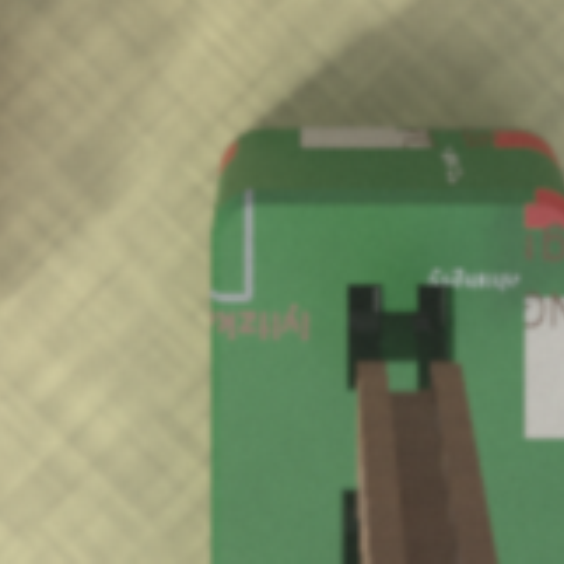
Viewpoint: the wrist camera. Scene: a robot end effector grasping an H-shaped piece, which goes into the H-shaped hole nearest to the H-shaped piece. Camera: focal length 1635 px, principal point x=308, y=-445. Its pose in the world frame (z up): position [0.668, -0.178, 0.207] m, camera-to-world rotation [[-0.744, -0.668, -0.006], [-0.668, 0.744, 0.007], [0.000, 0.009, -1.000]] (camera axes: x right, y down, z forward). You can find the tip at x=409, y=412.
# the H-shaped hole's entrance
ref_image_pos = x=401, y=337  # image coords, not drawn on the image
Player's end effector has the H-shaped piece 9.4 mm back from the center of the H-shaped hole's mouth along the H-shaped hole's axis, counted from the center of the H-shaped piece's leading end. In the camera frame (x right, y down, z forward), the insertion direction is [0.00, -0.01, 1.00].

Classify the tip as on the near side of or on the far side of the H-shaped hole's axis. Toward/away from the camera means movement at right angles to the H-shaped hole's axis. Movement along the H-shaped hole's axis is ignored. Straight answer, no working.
Far side

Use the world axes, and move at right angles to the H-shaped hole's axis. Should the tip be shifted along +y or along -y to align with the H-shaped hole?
-y
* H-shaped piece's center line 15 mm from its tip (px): x=418, y=493

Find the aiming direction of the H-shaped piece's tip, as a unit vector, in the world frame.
[0.00, 0.00, -1.00]
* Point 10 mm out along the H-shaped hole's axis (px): x=406, y=382
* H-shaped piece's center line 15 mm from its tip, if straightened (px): x=418, y=493

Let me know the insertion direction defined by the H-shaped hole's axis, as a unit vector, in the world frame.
[0.00, 0.00, -1.00]
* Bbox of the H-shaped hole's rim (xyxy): [346, 283, 455, 390]
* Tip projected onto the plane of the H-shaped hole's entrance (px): x=403, y=368
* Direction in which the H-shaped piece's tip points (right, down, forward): [0.00, -0.01, 1.00]

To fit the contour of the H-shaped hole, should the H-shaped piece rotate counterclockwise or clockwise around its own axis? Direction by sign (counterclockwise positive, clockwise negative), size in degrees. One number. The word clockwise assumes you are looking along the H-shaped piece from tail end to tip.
0
